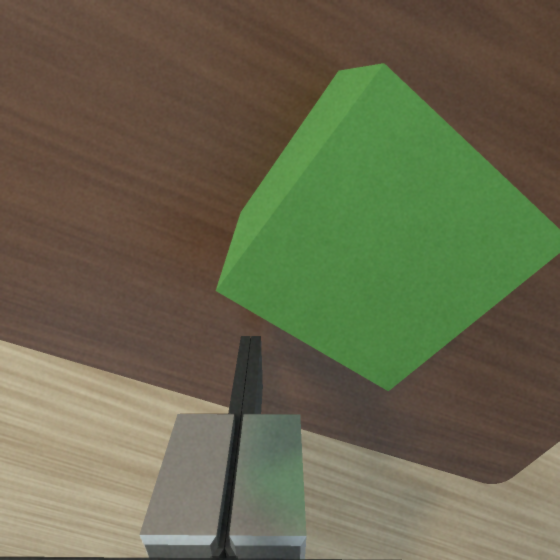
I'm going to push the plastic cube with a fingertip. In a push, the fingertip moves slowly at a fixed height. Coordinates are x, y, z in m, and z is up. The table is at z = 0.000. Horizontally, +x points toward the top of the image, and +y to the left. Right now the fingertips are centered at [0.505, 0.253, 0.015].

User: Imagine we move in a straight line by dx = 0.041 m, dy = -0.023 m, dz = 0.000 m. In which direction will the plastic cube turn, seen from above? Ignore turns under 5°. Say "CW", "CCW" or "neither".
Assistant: neither

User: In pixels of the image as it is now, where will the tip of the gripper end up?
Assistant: [329, 250]

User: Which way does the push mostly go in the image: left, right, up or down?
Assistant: up

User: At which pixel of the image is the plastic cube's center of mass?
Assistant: [362, 223]
